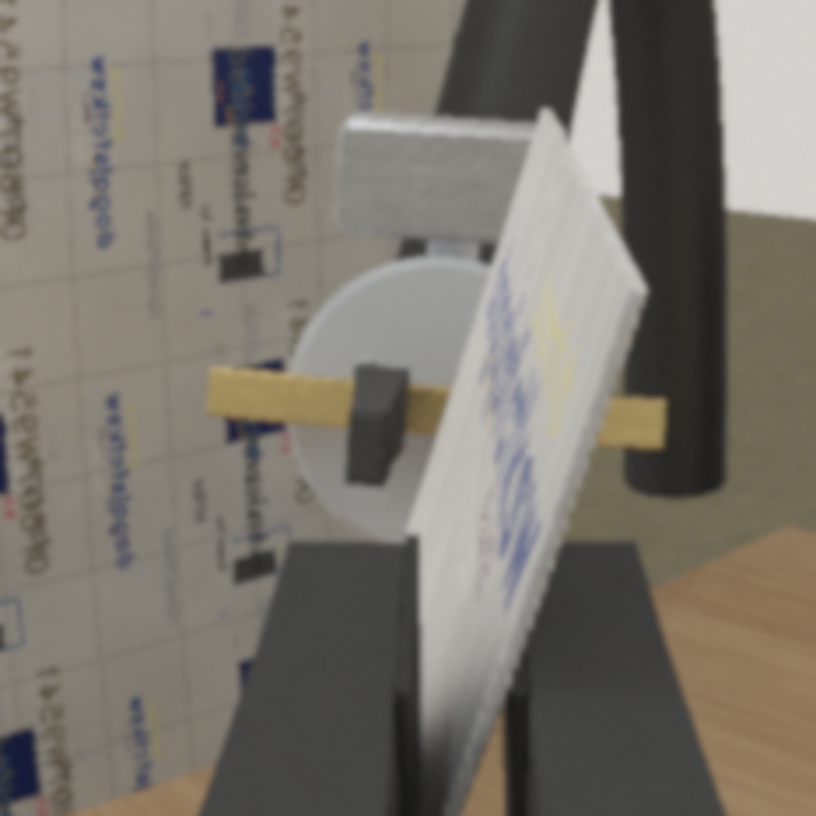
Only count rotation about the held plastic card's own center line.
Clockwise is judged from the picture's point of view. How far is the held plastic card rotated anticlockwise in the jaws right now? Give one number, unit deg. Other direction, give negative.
-17
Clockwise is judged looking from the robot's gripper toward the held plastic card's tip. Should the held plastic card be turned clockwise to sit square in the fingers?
No
